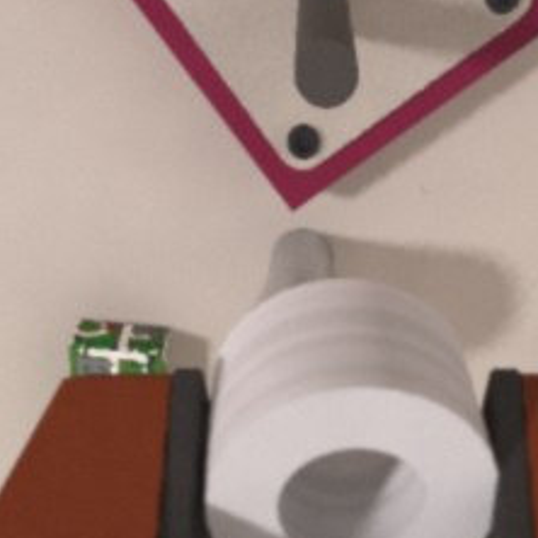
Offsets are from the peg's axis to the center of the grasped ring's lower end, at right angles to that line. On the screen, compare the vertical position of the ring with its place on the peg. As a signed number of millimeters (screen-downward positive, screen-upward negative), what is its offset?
+1.4 mm

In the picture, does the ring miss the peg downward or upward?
It misses downward in the picture.

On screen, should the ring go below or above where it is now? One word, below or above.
above

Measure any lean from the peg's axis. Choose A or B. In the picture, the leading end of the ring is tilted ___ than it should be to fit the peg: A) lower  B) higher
B

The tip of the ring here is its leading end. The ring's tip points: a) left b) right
a

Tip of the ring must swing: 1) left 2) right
2

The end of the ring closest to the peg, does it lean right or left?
It leans left.
